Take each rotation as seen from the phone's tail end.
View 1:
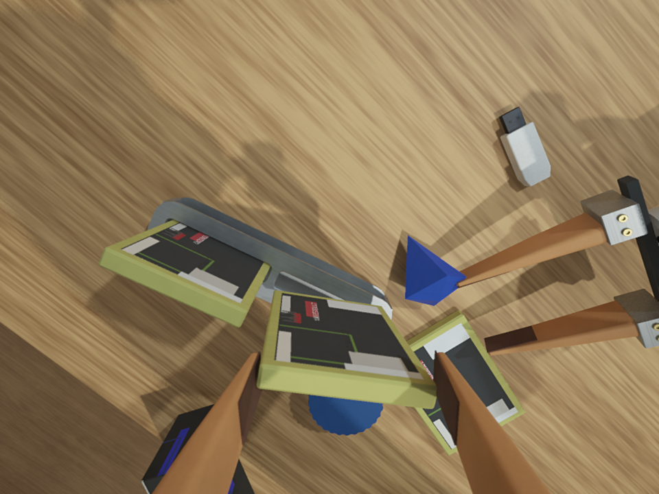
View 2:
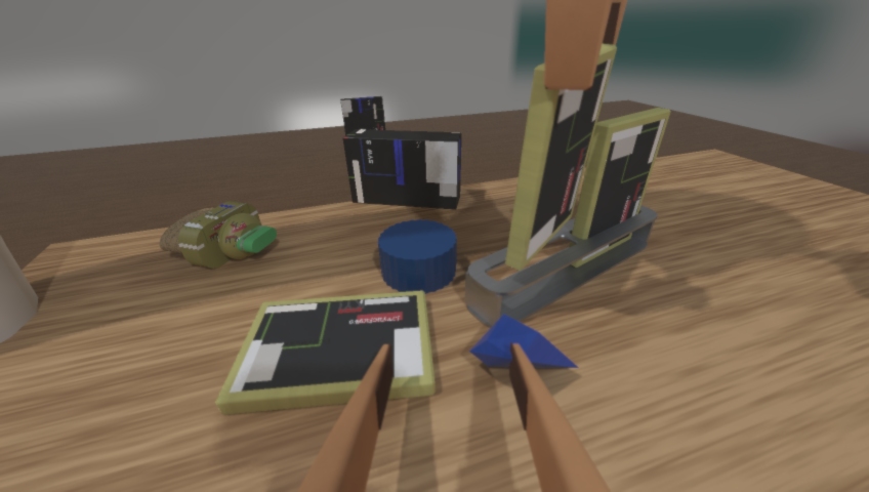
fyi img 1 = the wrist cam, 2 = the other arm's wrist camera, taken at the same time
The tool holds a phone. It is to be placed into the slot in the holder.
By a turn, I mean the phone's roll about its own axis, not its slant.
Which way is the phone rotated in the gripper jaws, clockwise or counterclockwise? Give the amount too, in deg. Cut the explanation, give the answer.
clockwise, 12°
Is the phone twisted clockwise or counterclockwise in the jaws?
clockwise
